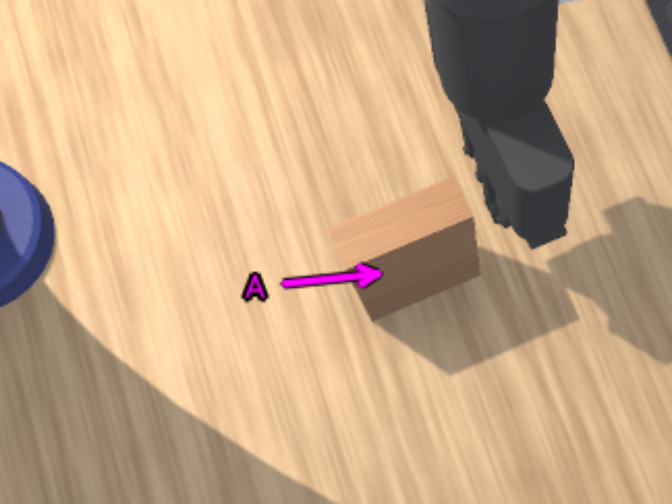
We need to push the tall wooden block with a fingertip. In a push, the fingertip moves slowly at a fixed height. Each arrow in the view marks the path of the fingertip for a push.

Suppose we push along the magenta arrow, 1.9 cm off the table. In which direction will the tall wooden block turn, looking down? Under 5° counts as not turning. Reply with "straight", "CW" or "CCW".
straight
